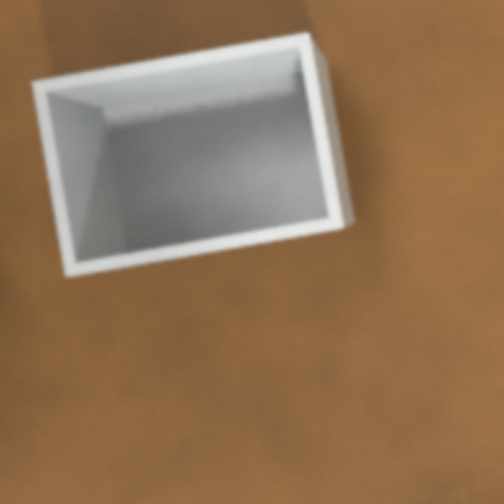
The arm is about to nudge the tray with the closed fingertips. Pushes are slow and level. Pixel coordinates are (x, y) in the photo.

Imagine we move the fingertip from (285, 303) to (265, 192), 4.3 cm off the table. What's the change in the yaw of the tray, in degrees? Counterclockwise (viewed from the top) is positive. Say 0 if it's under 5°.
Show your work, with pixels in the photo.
In the photo, it goes mostly up.
The center of mass is at (210, 159). Projected to the push's height, it's at (198, 156).
The push's line passes right of the center of mass.
Pushing up, right of the center of mass, turns it counterclockwise.
Answer: 23
